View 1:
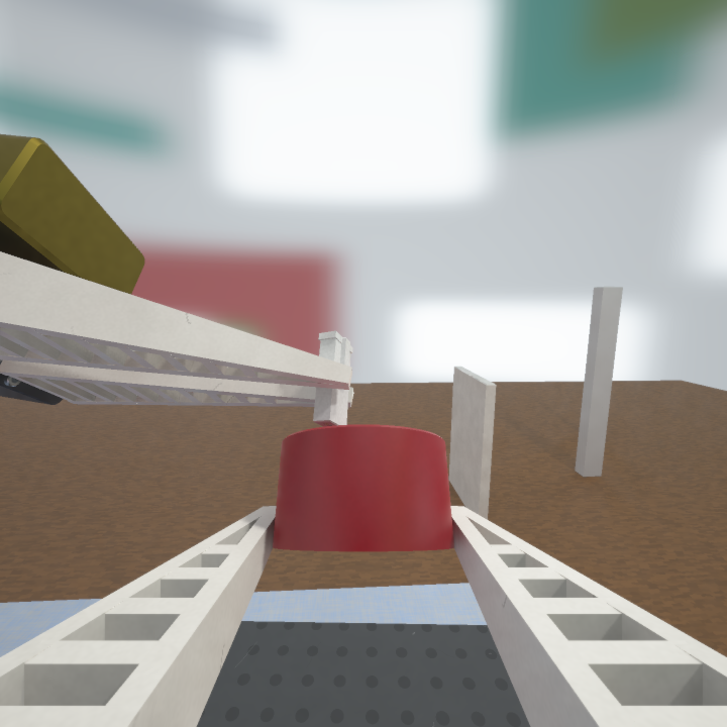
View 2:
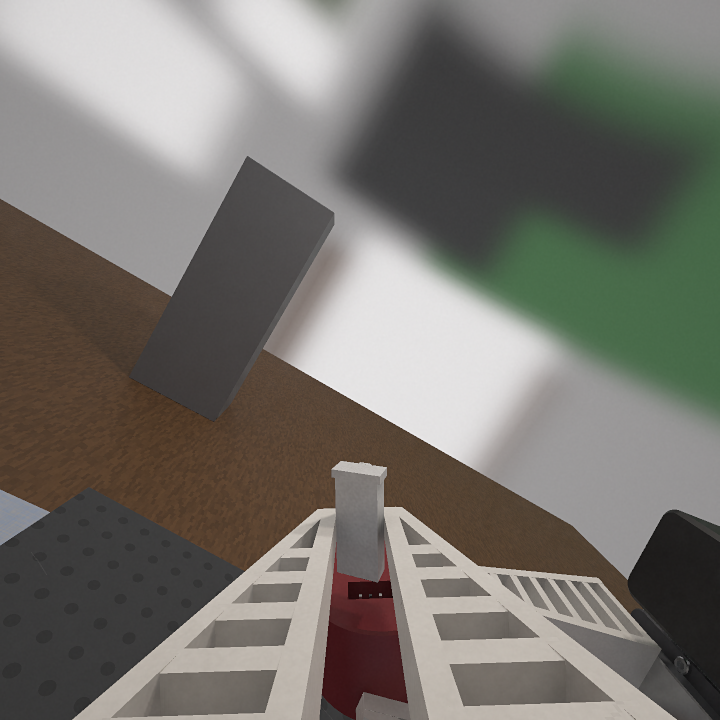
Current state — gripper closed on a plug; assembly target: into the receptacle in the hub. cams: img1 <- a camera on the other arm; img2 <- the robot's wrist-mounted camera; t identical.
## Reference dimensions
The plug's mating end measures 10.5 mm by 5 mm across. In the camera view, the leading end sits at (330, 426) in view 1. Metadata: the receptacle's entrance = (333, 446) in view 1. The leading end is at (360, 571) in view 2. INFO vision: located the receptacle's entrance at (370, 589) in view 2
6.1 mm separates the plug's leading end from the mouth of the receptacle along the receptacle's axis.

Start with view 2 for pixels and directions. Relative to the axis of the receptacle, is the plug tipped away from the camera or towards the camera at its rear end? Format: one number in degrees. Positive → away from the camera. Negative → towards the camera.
2
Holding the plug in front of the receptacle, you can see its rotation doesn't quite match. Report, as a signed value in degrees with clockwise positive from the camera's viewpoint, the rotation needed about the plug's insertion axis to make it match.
-22 degrees
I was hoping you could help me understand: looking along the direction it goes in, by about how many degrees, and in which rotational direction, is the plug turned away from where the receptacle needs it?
22° clockwise
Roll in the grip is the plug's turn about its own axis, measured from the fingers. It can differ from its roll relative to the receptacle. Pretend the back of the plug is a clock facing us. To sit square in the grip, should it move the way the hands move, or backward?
It should move backward, 22°.
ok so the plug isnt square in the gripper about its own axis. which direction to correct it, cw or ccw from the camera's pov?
ccw
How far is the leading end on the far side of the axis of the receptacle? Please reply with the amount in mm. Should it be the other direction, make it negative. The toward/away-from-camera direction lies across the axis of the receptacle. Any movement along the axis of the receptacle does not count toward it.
-1.2
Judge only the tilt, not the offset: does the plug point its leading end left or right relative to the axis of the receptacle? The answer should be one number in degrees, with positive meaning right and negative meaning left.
-1
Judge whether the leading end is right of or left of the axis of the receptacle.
left
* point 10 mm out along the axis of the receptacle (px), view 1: (334, 410)
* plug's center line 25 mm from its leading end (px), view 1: (336, 344)
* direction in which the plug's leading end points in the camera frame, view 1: [-0.04, 0.92, -0.39]
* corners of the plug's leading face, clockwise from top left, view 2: (345, 560), (384, 570), (377, 583), (337, 573)
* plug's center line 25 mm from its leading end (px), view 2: (359, 473)
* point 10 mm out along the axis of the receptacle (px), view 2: (369, 553)
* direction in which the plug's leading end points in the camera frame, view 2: [0.01, 0.99, 0.11]
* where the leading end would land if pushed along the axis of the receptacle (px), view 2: (361, 593)
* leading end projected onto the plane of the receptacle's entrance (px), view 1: (329, 448)
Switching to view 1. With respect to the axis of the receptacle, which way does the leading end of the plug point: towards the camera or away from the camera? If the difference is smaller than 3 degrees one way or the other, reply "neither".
neither
